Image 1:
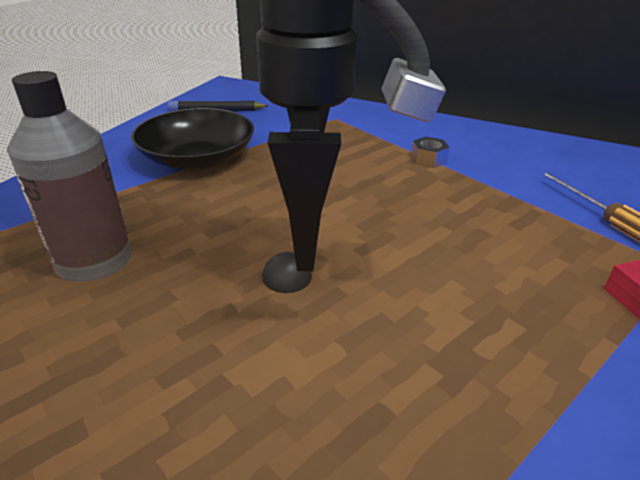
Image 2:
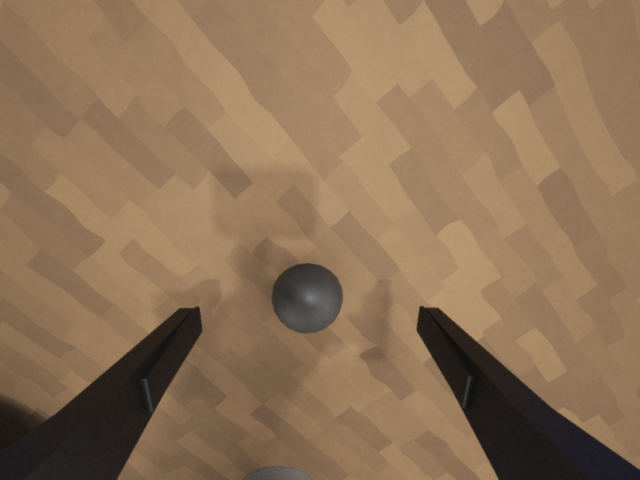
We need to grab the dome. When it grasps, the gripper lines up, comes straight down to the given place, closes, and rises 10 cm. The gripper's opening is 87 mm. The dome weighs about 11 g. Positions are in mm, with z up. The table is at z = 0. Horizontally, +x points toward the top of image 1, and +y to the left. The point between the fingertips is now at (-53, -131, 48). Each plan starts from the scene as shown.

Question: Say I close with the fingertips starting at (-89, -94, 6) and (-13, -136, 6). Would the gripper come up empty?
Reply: No

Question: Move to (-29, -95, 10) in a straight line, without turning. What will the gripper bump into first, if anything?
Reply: Nothing
